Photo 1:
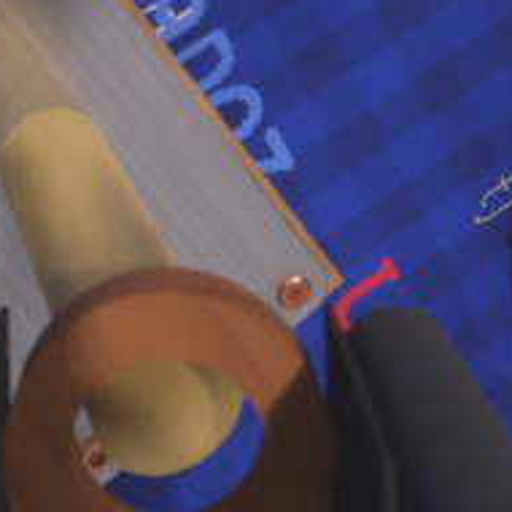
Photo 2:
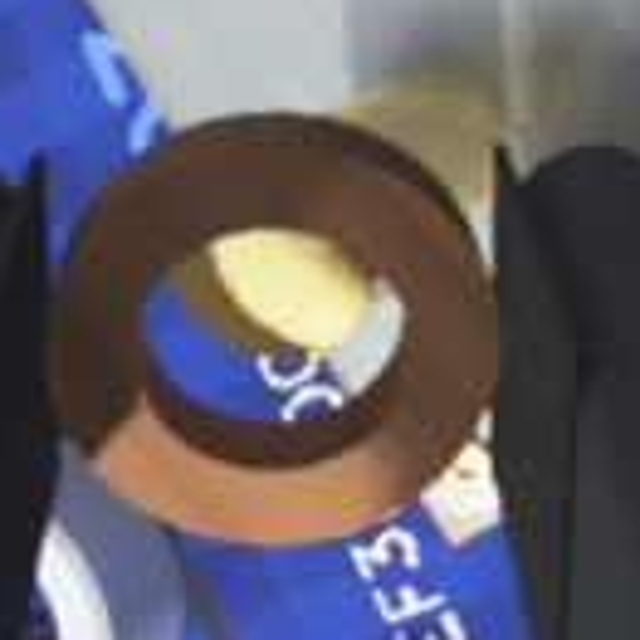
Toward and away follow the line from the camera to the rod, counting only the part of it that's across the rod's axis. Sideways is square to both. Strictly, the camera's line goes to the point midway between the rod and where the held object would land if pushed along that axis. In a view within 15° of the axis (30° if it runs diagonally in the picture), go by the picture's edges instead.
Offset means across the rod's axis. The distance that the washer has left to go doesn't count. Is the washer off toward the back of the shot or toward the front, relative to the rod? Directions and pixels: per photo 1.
Toward the front

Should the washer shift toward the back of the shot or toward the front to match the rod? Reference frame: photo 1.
Toward the back

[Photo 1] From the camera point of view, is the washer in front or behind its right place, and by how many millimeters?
In front, 3 mm

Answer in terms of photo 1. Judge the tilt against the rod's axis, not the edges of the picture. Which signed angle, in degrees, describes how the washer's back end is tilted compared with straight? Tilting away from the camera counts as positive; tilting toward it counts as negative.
-17.5°

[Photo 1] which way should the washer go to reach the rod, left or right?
right

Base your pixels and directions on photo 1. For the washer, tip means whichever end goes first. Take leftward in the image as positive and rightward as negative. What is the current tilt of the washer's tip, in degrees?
-10.4°

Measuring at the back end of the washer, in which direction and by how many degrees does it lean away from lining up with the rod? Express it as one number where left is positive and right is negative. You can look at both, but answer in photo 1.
+10.4°
